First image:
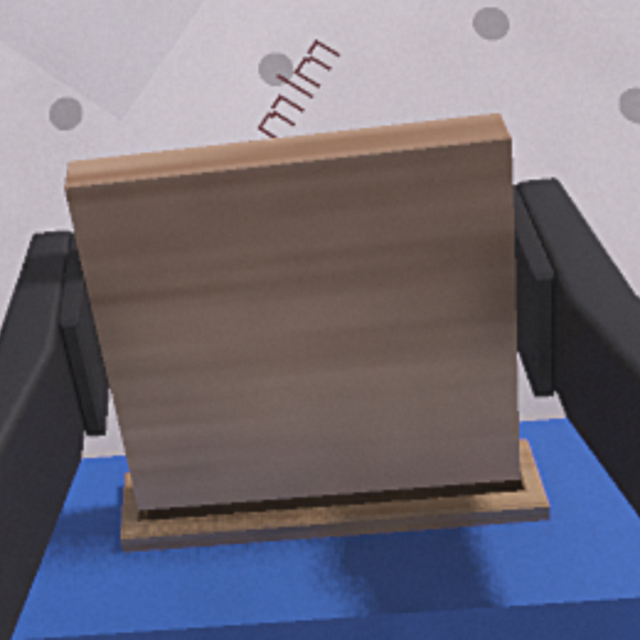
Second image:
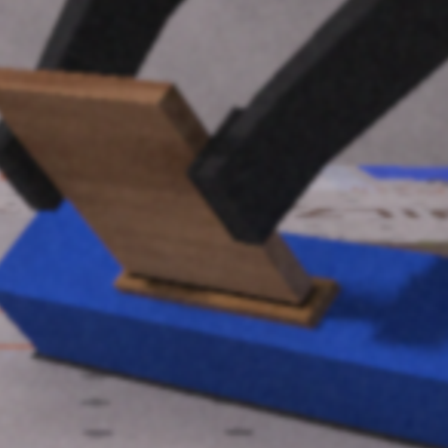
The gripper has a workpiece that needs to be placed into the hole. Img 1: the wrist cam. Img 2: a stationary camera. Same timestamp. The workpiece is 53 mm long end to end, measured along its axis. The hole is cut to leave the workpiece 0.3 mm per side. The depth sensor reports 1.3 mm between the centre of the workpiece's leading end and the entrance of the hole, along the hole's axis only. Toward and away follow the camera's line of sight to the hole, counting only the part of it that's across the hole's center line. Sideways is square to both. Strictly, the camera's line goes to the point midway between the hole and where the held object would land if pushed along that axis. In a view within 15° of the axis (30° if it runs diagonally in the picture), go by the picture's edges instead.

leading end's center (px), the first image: (324, 479)
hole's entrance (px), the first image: (326, 486)
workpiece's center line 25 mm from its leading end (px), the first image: (305, 337)
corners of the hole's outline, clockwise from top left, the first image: (140, 483), (513, 453), (525, 489), (138, 519)
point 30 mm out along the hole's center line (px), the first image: (304, 315)
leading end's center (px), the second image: (216, 277)
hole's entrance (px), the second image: (218, 281)
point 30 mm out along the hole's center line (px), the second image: (140, 177)
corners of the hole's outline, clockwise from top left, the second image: (141, 255), (319, 286), (303, 308), (126, 276)
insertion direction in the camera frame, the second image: [0.41, 0.60, 0.68]
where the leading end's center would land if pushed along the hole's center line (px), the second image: (219, 281)
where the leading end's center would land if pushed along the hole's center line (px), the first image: (324, 486)
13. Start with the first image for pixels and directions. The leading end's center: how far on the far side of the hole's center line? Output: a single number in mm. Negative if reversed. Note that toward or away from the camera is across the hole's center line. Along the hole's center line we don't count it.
0.0
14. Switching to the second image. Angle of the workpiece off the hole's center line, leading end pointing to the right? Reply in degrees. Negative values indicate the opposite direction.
0.0
